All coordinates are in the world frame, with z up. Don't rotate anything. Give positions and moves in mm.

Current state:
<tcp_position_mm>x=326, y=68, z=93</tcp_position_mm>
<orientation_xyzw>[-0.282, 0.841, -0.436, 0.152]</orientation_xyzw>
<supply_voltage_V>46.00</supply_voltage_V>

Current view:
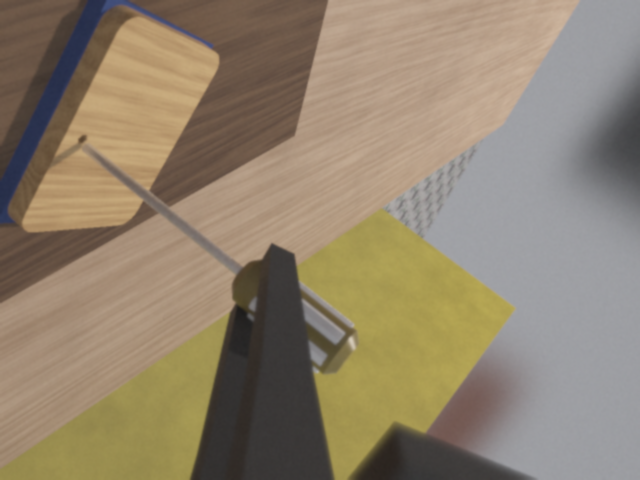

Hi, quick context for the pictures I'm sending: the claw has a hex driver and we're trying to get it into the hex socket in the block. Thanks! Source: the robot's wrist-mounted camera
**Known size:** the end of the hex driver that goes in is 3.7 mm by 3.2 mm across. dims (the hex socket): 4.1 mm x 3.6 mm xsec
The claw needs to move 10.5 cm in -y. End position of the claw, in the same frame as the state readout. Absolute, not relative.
x=326, y=-37, z=93
